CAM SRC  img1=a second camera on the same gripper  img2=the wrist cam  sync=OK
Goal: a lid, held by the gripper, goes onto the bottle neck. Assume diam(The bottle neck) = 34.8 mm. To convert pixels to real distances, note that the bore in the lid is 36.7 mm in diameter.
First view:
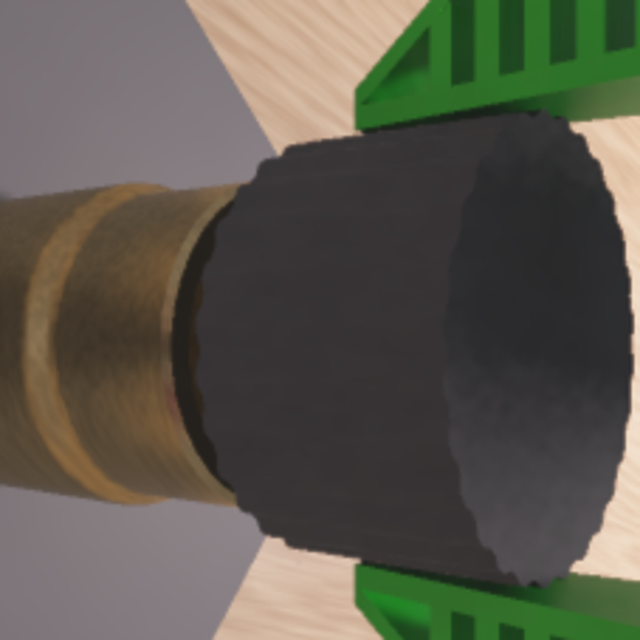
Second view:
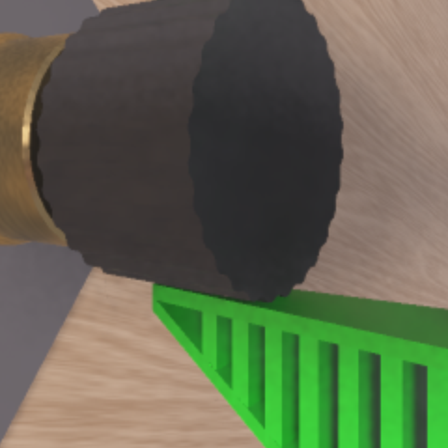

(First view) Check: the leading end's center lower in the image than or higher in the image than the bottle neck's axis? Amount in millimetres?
0 mm

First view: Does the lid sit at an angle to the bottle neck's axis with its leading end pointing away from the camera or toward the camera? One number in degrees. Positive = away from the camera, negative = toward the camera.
-2.2

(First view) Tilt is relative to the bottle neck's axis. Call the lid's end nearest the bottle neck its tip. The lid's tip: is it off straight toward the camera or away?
Toward, by 2.2°.
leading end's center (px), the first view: (328, 345)
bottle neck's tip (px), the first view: (282, 345)
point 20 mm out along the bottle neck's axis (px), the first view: (450, 347)
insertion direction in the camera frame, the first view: [-0.75, 0.00, 0.66]
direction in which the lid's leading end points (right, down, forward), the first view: [-0.77, 0.00, 0.63]
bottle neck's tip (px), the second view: (103, 140)
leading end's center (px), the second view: (134, 140)
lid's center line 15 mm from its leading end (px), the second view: (219, 141)
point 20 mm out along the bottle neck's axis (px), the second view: (214, 141)
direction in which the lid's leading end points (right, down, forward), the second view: [-0.72, 0.00, 0.69]
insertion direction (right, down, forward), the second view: [-0.75, 0.00, 0.66]
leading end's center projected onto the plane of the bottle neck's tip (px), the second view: (103, 140)
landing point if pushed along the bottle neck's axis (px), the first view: (282, 345)

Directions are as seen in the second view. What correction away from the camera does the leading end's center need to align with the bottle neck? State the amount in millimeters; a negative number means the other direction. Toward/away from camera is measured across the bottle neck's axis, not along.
0

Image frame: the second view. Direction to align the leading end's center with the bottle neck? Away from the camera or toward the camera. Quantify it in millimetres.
0 mm
